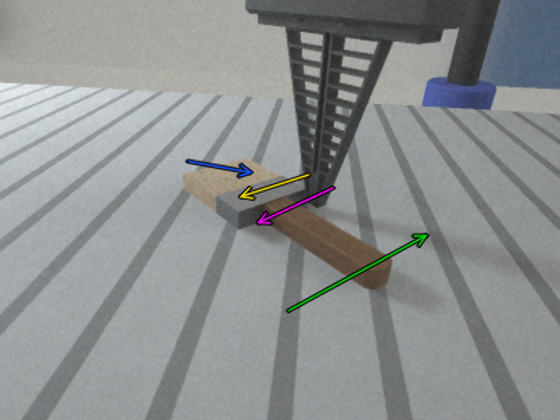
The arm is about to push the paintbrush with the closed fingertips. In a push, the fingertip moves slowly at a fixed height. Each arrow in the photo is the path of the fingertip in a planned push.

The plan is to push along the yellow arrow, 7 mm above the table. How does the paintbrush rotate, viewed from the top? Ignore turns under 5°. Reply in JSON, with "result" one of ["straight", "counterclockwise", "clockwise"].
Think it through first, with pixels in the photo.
The push goes from (309, 174) to (241, 196).
In the photo, it goes mostly left.
The center of mass is at (266, 203).
The push's line passes above the center of mass.
Pushing left, above the center of mass, turns it counterclockwise.
Answer: {"result": "counterclockwise"}
